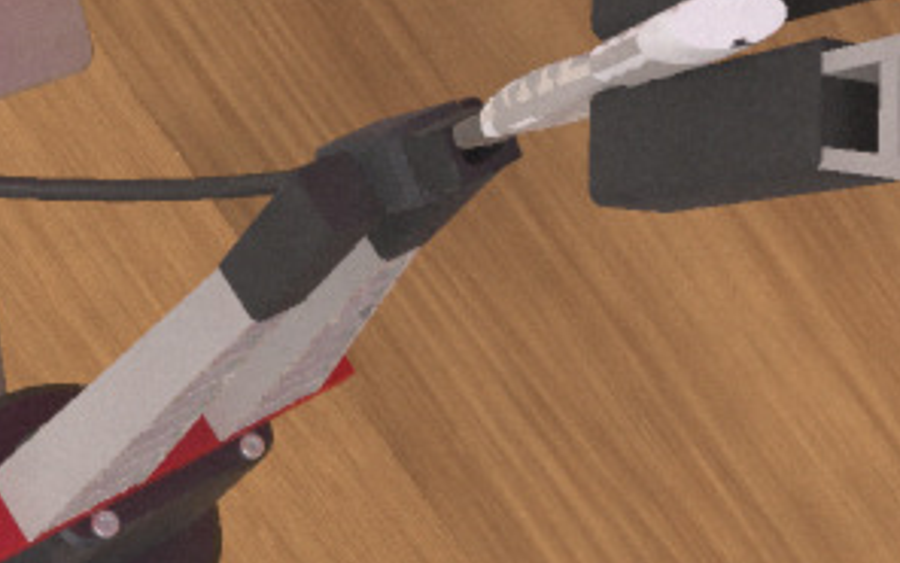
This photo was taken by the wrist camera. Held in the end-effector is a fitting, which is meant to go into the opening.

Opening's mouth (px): (483, 143)

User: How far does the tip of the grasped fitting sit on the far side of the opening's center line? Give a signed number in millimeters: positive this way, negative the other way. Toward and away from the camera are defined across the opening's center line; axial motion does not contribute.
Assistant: -9.4

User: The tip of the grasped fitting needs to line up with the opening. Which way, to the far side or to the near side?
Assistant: Far side
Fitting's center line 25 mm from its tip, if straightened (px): (620, 100)
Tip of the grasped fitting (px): (477, 133)
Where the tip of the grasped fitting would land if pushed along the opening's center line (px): (419, 146)
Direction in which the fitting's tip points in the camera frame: [-0.25, -0.02, 0.97]

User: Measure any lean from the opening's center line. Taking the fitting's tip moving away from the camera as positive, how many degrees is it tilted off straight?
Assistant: 18°
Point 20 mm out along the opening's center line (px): (586, 120)

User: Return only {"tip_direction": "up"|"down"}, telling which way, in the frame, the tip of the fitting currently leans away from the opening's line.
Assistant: {"tip_direction": "down"}
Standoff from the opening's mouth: 12.1 mm

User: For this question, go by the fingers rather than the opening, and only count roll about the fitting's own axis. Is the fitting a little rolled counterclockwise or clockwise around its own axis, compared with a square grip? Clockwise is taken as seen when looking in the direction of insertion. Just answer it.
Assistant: Counterclockwise

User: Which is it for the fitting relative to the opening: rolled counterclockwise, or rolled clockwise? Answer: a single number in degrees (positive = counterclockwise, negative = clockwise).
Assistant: -14
